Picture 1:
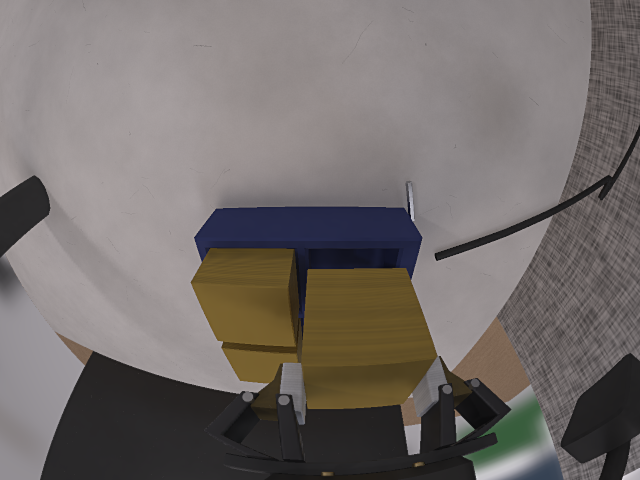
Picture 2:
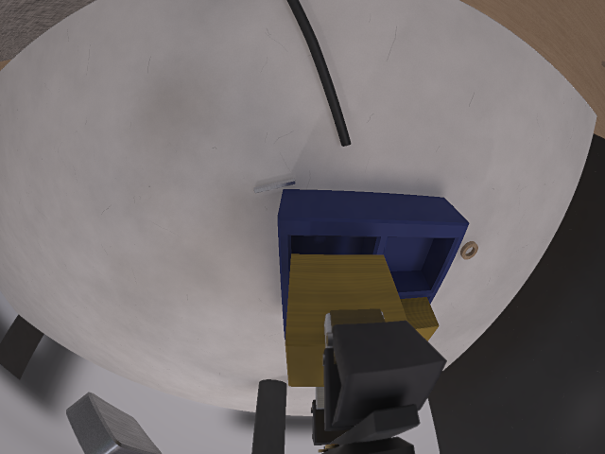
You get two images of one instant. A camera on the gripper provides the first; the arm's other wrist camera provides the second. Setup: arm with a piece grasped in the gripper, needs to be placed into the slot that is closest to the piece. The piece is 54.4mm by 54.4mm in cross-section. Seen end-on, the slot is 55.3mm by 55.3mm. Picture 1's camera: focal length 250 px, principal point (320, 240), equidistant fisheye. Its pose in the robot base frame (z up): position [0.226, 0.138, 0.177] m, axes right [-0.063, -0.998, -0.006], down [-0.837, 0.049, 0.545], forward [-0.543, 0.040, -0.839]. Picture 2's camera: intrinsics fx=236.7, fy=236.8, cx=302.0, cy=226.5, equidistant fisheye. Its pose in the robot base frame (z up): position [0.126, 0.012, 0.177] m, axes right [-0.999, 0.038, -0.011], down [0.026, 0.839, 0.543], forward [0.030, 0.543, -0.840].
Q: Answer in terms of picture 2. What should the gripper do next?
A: It's lined up and straight, so slide it straight in.
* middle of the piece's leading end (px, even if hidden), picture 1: (353, 302)
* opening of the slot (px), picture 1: (351, 285)
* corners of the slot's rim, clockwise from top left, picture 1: (308, 250), (400, 250), (385, 311), (310, 312)
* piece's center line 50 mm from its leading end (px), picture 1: (362, 375)
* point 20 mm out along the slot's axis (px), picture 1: (354, 307)
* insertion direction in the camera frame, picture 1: [0.01, -0.54, 0.84]
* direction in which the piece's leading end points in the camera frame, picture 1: [0.01, -0.55, 0.84]
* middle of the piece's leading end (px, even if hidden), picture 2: (333, 286)
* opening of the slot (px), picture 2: (331, 270)
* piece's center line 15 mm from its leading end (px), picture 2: (335, 304)
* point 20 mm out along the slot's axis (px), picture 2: (333, 292)
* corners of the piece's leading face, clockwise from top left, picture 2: (292, 254), (382, 255), (364, 309), (293, 310)
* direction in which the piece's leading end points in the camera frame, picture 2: [0.01, -0.55, 0.84]
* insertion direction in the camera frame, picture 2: [0.01, -0.54, 0.84]
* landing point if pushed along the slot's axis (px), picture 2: (331, 270)
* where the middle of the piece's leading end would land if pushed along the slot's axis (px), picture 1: (351, 285)
